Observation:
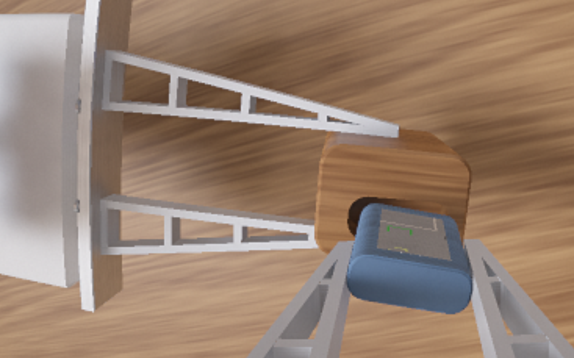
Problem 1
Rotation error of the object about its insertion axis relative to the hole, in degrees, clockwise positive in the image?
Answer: +4.0
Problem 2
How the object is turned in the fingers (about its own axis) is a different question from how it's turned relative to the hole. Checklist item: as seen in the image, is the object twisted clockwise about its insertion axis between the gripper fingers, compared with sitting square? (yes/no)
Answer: Yes
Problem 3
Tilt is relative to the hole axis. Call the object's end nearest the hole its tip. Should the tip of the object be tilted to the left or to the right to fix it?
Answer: The tip should be tilted to the left.
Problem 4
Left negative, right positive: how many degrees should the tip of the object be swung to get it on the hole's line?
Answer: -6.1°
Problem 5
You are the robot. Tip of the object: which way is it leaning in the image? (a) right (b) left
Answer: a
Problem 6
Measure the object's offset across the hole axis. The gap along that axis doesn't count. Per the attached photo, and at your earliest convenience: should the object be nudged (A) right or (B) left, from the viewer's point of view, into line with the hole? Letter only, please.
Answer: B
